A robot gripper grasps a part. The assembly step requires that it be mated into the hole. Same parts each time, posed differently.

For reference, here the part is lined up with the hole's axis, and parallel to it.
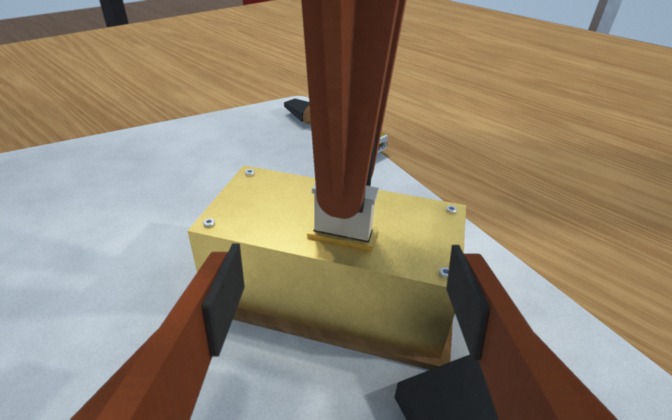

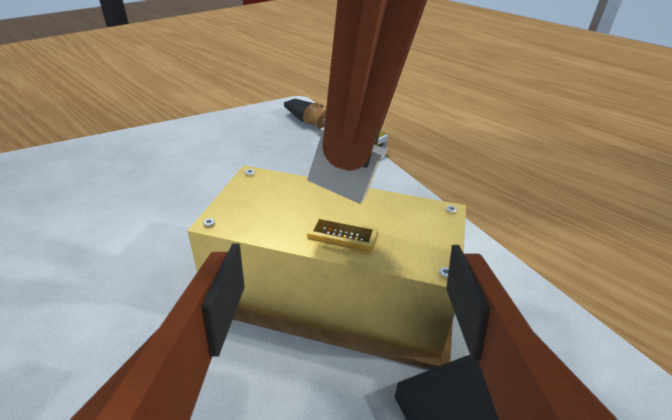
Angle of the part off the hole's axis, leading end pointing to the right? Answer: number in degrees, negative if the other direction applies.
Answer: -15.4
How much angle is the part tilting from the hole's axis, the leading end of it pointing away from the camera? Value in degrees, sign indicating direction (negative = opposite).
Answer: -10.1
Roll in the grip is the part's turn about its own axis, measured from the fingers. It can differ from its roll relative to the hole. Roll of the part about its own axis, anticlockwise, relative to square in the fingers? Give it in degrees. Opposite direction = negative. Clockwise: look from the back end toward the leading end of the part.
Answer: -6.8
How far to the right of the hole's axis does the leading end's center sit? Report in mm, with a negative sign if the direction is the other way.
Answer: -3.0

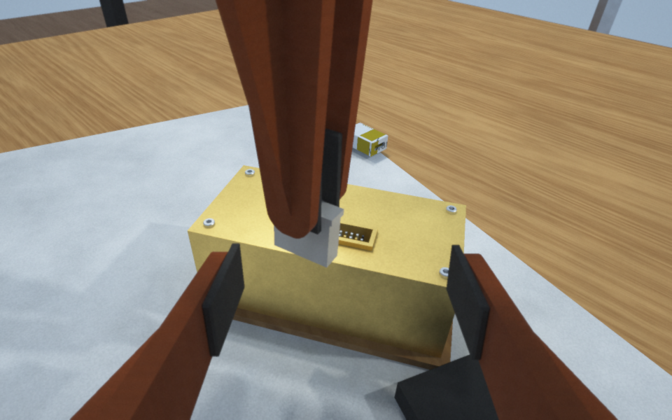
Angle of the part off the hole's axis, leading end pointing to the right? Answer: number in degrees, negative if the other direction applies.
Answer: -1.7
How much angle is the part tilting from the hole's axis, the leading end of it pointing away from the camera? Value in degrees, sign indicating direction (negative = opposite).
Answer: -3.8
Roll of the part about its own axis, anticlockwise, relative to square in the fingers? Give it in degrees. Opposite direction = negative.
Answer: 0.0
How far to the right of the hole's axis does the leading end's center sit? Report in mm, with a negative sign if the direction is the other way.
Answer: -12.1

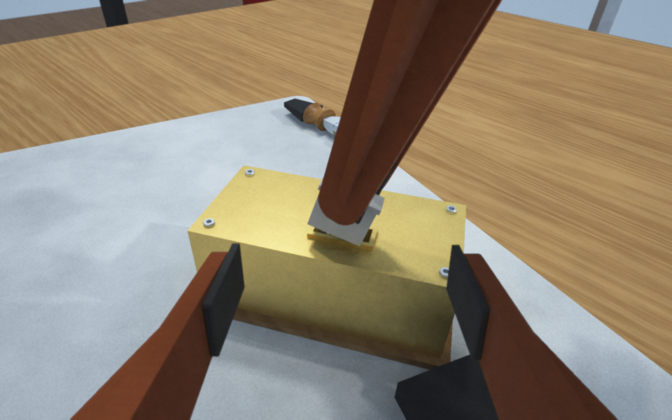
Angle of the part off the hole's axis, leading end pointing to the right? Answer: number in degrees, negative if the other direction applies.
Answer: -15.9
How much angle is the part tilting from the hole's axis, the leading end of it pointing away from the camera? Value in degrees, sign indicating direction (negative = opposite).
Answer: 4.5
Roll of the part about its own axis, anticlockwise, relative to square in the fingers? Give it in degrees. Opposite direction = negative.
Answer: 13.4
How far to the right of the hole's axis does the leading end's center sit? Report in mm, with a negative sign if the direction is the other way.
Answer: -2.6

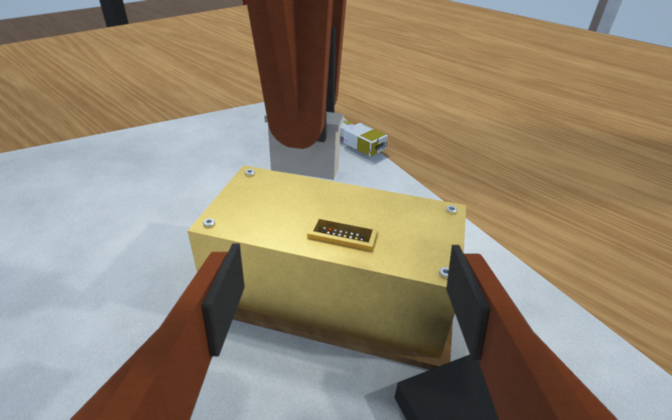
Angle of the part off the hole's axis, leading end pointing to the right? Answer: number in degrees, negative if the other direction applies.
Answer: 0.0
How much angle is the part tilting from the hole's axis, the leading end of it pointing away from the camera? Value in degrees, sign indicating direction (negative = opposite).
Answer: 0.0
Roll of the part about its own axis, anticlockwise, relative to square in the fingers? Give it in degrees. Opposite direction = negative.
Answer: 0.0
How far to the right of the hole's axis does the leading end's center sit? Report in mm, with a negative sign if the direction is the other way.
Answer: -12.7

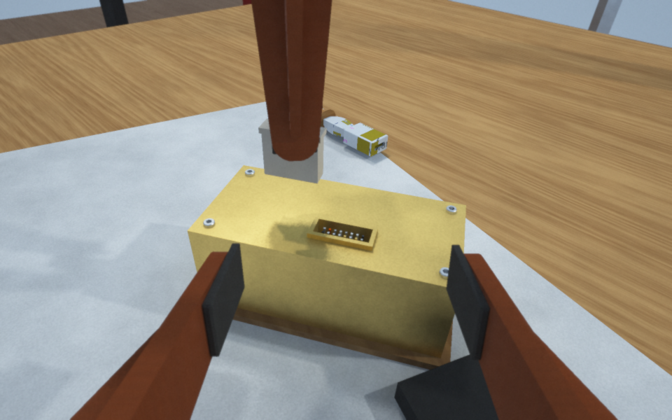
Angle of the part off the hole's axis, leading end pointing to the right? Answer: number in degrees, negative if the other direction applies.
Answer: 0.0
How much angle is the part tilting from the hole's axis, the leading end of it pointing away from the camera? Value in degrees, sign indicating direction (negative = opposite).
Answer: 0.0
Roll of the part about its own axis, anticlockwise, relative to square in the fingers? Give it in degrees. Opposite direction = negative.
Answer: -23.4
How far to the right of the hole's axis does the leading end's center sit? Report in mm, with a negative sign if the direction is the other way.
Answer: -17.2

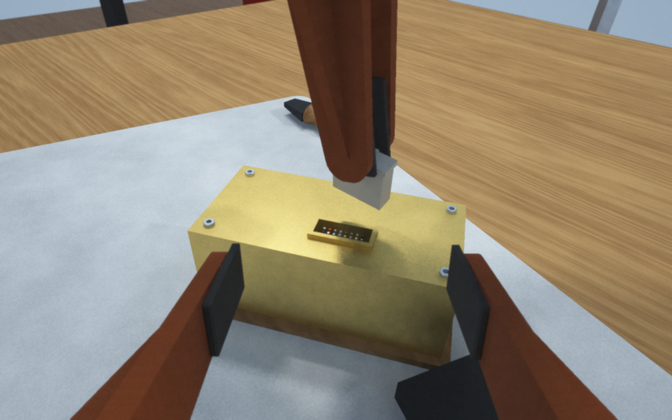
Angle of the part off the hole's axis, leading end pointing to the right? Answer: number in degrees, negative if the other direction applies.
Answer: 1.1
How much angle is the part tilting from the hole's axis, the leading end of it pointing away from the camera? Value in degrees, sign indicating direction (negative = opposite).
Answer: 10.4
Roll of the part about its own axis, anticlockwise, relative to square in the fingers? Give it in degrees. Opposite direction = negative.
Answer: -8.6
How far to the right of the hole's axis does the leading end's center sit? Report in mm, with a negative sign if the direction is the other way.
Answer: 5.2

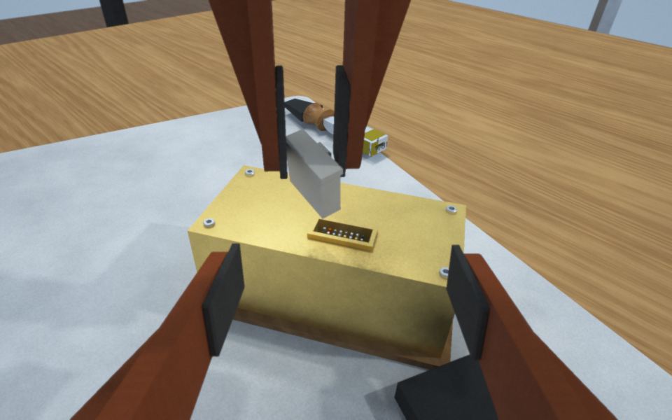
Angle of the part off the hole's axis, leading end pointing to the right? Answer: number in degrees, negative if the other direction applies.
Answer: 2.5
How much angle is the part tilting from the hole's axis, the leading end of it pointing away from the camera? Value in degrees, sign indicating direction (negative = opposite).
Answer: 12.2
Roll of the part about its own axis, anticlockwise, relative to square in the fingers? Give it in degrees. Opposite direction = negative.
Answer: 28.4
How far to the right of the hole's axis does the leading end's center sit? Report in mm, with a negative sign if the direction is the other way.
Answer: -9.7
